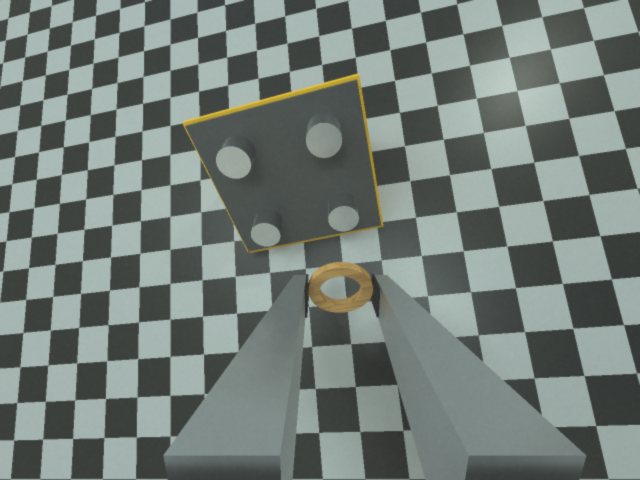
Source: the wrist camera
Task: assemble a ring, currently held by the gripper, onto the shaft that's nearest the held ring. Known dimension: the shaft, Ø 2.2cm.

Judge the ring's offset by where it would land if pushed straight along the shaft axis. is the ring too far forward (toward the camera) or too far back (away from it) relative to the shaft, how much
too far forward, 3.8 mm

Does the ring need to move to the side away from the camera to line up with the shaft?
Yes

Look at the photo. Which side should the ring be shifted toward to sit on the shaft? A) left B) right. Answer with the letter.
B

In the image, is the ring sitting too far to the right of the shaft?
No
